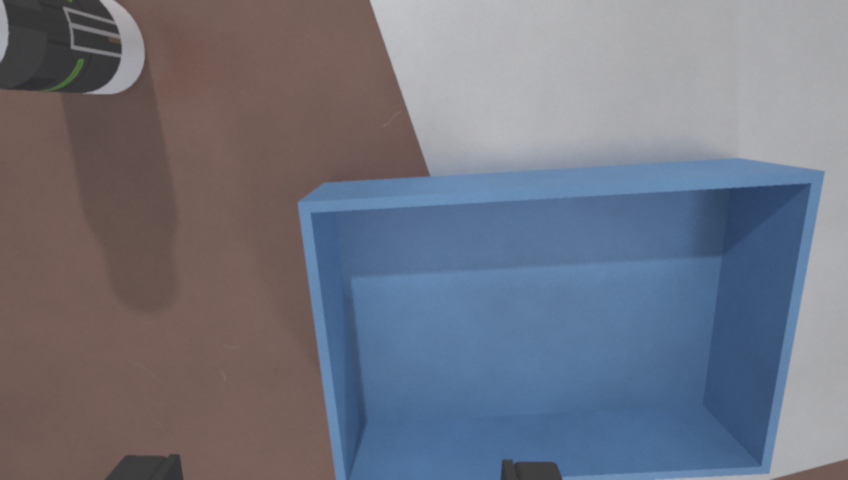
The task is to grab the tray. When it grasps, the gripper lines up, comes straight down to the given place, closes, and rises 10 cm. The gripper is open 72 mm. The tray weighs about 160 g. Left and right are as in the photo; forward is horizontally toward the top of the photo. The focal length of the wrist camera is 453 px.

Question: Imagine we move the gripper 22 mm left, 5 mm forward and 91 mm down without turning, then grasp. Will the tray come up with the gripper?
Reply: Yes.

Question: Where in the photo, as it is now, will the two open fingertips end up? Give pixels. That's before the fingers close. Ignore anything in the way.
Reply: (239, 298) and (412, 301)

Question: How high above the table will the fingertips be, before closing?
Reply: 27 mm

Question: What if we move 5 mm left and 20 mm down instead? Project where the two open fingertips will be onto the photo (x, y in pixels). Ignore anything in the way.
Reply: (204, 417) and (469, 421)
